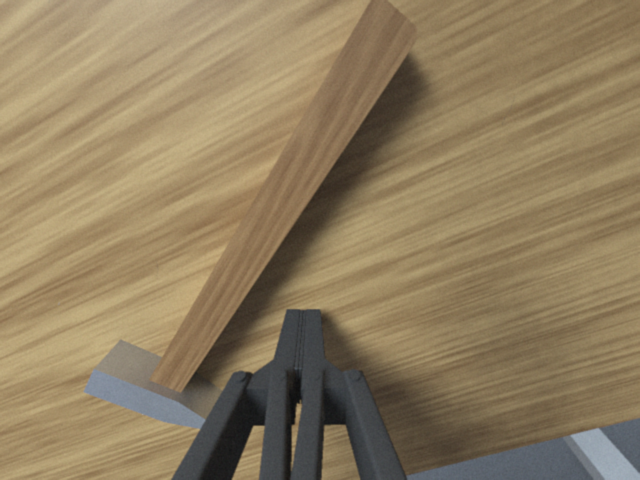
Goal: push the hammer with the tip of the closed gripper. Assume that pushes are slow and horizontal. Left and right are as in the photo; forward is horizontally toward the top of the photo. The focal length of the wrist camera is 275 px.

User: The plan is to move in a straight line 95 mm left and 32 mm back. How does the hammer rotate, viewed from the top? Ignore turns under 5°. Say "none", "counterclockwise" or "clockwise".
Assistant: counterclockwise

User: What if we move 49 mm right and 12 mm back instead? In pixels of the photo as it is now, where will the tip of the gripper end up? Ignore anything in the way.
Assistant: [393, 341]

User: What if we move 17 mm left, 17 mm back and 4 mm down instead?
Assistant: [275, 344]

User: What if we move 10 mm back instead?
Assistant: [304, 340]

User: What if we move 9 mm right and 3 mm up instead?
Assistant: [321, 328]

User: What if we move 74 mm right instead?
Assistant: [440, 325]
